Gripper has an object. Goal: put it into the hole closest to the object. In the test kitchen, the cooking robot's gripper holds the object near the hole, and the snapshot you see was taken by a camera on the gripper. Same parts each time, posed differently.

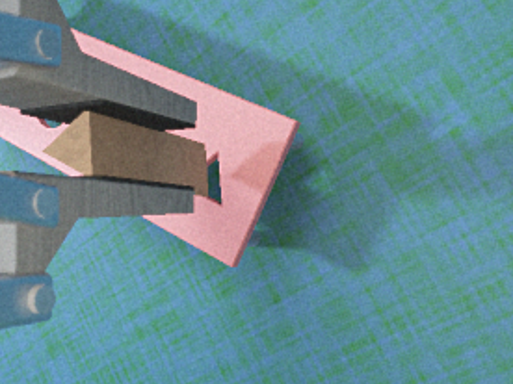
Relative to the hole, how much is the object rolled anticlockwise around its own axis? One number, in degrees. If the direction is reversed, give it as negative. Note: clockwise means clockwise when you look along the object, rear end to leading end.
0
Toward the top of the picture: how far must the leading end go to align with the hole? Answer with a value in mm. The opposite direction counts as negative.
-2

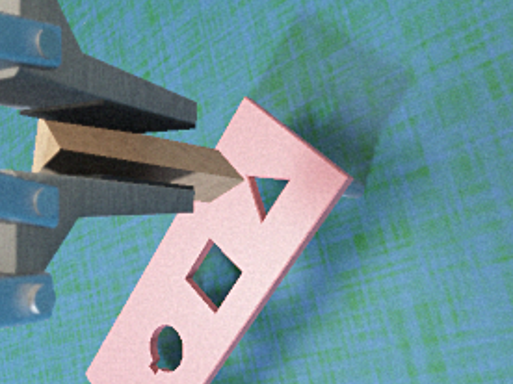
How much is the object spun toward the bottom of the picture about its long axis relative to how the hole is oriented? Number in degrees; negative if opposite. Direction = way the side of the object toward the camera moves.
32
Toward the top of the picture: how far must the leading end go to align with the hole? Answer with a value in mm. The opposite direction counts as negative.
-2
